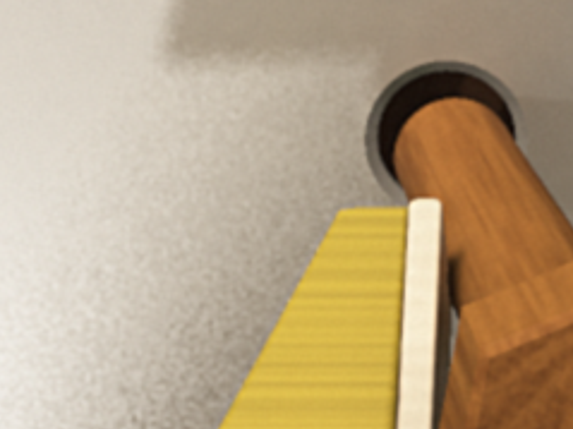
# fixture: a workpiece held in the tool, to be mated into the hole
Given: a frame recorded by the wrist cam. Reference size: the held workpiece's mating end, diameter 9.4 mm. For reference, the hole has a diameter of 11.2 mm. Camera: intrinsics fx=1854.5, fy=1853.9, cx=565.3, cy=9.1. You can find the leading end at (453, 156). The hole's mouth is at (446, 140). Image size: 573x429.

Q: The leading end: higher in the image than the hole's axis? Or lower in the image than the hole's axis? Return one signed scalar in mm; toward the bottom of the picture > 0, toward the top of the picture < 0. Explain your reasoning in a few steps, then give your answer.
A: Leading end at (453, 156), hole at (446, 140)
Gap along the axis ≈ 1.9 mm
Pushed straight in, it lands at (453, 149)
Its miss has a component of 9.5 px toward the bottom of the picture
Scale that way ≈ 12.1 px/mm
Offset = 9.5 / 12.1 = 0.8 mm
Answer: 0.8
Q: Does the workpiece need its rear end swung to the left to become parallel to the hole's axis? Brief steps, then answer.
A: Leading end at (453, 156)
30 mm back along its center line: (524, 286)
If it were straight, that would be at (452, 279)
The difference has a component of 71.7 px to the right
At about 15.76 px/mm, that's 71.7 / 15.76 = 4.5 mm
Its rear end leans asin(4.5 / 30) = 9° that way, so its leading end points to the left
Answer: Yes
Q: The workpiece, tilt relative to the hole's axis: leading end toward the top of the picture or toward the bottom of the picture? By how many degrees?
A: Up, 1°
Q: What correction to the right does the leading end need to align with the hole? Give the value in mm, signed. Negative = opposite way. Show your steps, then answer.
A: Leading end at (453, 156), hole at (446, 140)
Gap along the axis ≈ 1.9 mm
Pushed straight in, it lands at (453, 149)
Its miss has a component of 6.8 px to the right
Scale that way ≈ 12.5 px/mm
Offset = 6.8 / 12.5 = 0.5 mm
Answer: -0.5
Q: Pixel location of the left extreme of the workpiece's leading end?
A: (394, 159)
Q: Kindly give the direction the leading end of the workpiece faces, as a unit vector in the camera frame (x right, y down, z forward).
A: [-0.21, -0.20, 0.96]
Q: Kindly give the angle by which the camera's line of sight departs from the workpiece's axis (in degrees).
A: 18°
